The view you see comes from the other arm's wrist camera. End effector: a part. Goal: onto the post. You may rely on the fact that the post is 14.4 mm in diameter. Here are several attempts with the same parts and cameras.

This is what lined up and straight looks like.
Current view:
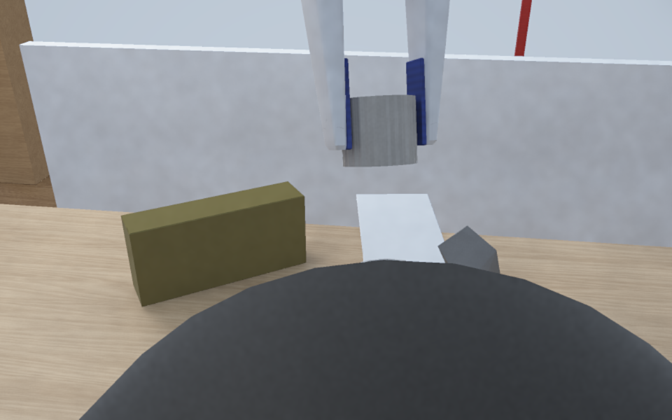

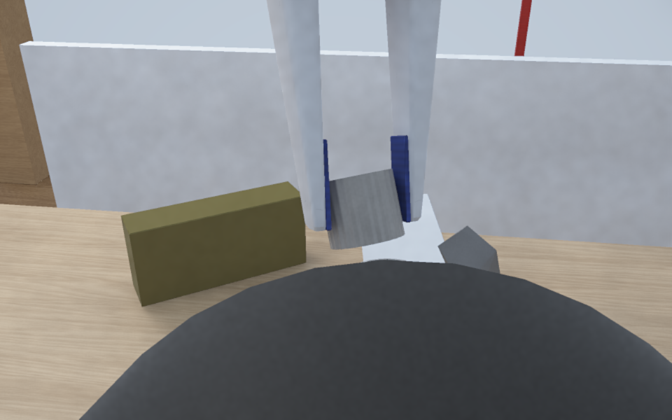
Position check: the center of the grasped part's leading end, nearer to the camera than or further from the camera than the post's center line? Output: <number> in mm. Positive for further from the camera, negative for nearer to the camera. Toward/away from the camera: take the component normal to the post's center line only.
-4.9
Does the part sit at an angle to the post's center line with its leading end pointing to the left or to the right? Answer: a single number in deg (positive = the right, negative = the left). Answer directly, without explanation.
9
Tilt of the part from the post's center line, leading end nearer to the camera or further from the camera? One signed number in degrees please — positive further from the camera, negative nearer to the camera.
-4
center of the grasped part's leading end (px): (367, 241)
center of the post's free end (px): (383, 263)

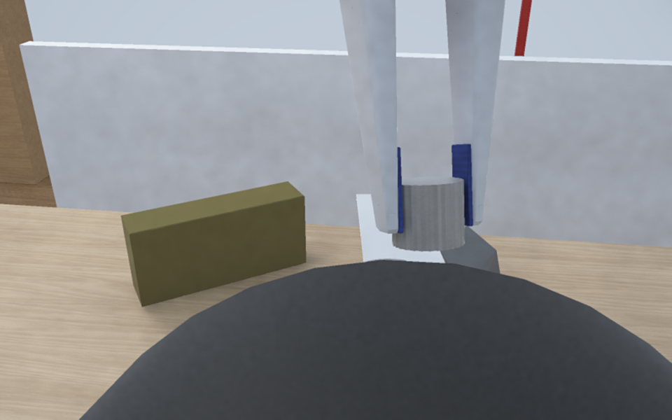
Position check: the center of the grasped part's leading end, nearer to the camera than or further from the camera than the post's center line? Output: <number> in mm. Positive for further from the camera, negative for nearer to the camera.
5.3
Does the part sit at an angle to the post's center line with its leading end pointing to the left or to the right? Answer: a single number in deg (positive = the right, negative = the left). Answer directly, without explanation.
0
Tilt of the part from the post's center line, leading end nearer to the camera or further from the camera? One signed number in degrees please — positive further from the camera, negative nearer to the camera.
2
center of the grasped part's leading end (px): (428, 243)
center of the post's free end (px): (383, 263)

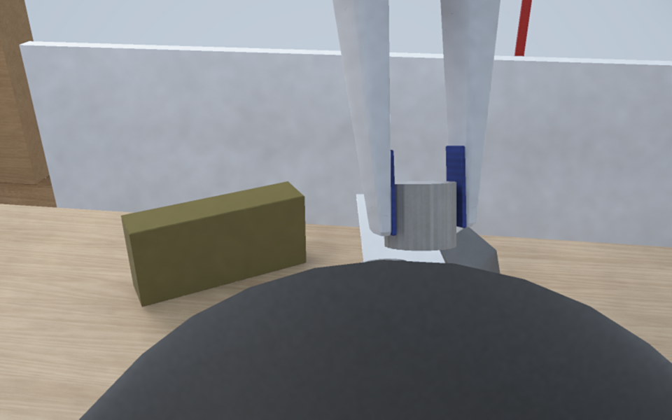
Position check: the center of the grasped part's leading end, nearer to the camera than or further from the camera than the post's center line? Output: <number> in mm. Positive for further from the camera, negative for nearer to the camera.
4.9
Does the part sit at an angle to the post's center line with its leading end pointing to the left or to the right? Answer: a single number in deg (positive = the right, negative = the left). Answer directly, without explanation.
-1
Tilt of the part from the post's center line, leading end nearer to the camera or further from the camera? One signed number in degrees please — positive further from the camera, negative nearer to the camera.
-2
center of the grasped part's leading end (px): (420, 245)
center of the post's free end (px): (383, 263)

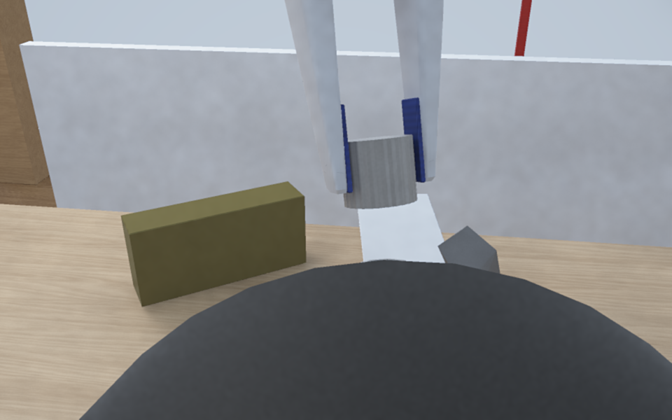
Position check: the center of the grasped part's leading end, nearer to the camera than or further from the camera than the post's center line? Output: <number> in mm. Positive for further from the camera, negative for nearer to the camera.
1.7
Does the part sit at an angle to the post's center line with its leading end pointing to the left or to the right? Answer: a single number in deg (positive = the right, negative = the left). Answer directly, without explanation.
3
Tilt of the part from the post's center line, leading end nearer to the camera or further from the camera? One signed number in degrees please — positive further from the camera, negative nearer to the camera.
2
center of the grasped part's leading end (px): (380, 202)
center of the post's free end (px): (383, 263)

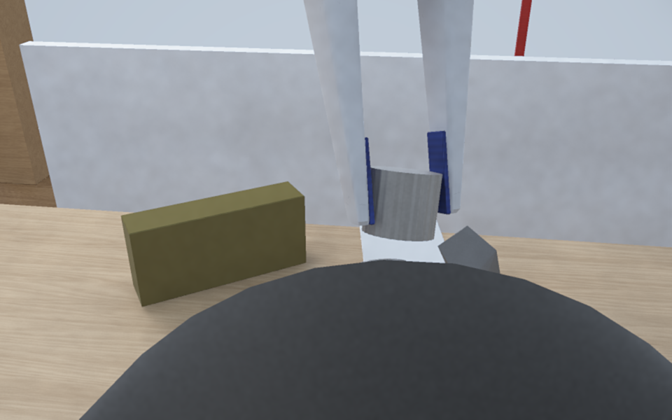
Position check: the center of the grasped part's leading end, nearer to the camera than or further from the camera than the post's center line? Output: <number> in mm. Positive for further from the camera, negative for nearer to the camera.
2.1
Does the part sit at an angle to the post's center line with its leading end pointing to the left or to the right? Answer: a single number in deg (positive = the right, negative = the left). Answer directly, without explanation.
-9
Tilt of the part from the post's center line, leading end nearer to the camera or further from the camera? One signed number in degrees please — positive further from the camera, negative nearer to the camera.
0
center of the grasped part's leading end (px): (397, 233)
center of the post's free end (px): (383, 263)

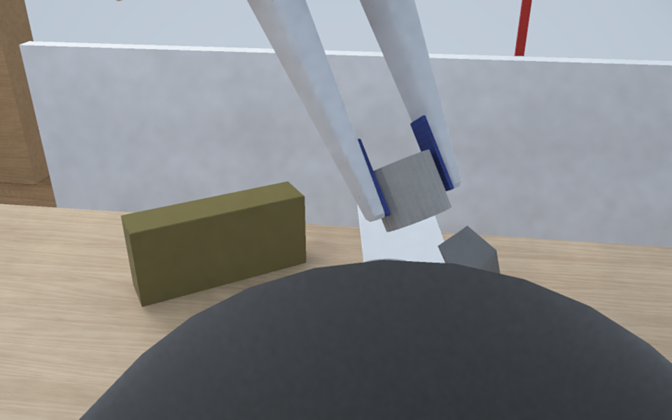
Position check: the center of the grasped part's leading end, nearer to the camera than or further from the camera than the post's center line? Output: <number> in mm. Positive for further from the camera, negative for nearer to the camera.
10.7
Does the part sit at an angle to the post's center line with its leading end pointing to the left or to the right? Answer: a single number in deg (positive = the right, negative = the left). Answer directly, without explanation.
20
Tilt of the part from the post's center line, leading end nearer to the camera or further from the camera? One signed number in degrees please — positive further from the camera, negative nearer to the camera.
-5
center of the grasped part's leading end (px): (418, 219)
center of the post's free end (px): (383, 263)

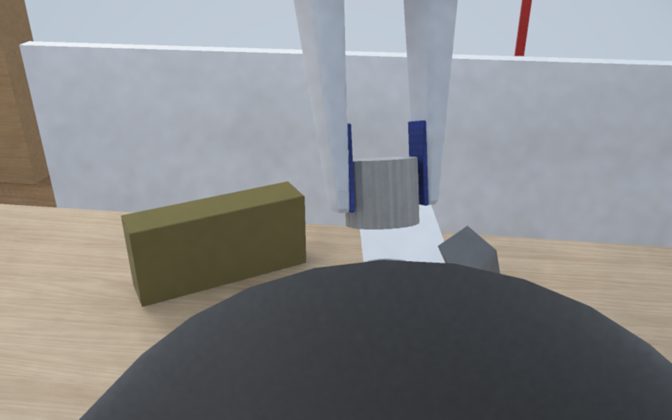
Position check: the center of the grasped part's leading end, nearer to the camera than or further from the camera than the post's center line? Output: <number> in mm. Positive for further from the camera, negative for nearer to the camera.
-0.1
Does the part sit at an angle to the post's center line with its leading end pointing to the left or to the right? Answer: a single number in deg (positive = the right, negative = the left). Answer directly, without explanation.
0
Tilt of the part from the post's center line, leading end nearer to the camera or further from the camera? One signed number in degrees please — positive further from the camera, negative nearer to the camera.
0
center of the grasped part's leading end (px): (382, 223)
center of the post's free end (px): (383, 263)
